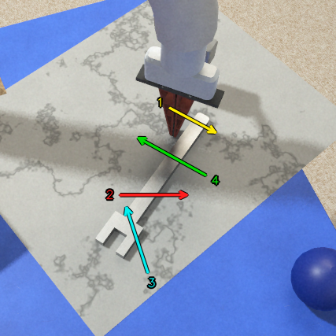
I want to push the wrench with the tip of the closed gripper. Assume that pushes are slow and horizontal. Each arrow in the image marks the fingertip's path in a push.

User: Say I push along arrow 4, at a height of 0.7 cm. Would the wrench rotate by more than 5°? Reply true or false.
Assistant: true

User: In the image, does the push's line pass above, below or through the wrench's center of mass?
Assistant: Above it

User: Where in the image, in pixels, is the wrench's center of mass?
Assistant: [155, 185]

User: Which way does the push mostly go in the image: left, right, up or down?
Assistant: left

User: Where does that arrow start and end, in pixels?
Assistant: From [205, 175] to [138, 138]
